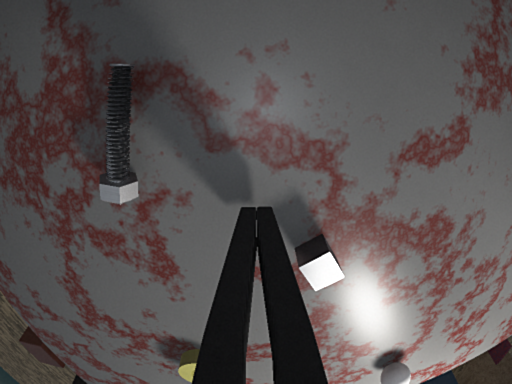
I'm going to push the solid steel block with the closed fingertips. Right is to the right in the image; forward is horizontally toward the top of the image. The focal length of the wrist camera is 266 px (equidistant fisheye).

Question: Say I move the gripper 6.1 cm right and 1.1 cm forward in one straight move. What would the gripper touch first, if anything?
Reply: Nothing

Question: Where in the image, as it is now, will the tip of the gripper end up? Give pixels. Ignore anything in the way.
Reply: (351, 205)

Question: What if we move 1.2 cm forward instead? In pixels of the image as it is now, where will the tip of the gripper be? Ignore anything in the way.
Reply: (256, 204)

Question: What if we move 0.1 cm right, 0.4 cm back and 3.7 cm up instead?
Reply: (259, 263)

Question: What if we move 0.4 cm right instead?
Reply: (263, 221)
